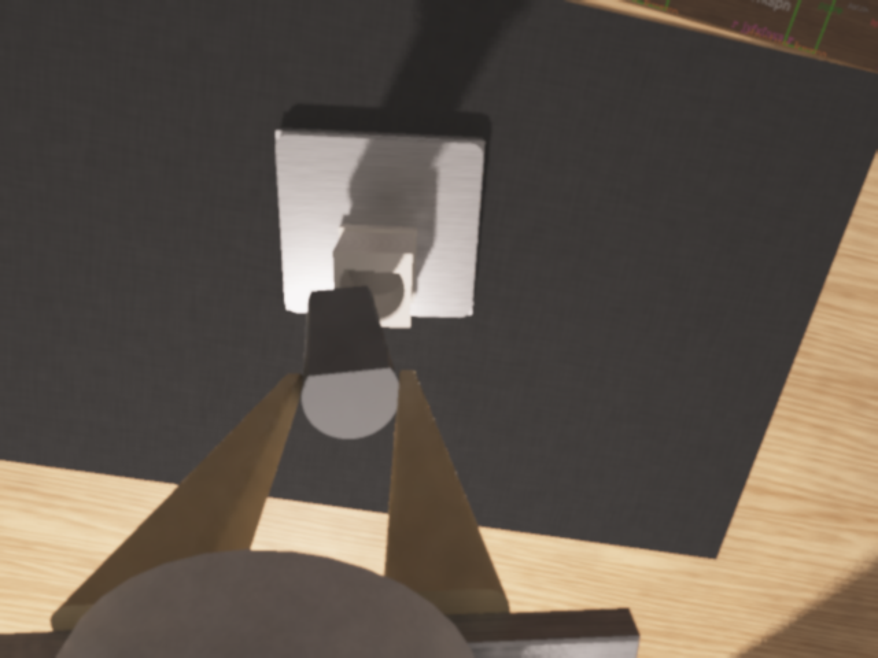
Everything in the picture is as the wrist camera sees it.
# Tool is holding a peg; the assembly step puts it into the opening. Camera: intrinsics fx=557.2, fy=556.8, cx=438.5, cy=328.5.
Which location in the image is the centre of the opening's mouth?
[372, 290]
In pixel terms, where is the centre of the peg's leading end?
[340, 305]
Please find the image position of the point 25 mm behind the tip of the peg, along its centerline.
[343, 326]
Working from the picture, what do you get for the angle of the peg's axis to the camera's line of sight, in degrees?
19
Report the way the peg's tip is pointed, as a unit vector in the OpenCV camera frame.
[-0.20, -0.37, 0.91]
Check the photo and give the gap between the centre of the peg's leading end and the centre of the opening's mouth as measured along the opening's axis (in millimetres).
10.5
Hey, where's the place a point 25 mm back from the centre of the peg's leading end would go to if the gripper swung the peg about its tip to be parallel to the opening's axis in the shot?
[333, 328]
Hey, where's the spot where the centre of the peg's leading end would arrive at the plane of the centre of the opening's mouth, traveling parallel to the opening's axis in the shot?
[343, 297]
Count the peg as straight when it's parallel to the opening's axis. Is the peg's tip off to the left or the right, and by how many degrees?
The left, 9°
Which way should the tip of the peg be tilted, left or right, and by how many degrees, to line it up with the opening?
Right, 9 degrees
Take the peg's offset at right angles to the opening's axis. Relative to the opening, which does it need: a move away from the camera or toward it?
toward
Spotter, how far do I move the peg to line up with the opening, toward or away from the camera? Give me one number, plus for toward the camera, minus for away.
+7.3 mm
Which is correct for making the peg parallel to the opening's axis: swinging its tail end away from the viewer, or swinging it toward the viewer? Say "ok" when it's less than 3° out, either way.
Away
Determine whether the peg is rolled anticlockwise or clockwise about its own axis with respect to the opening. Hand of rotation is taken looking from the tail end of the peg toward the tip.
Anticlockwise
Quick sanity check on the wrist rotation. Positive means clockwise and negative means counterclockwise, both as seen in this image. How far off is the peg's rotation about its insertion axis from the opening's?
-4°
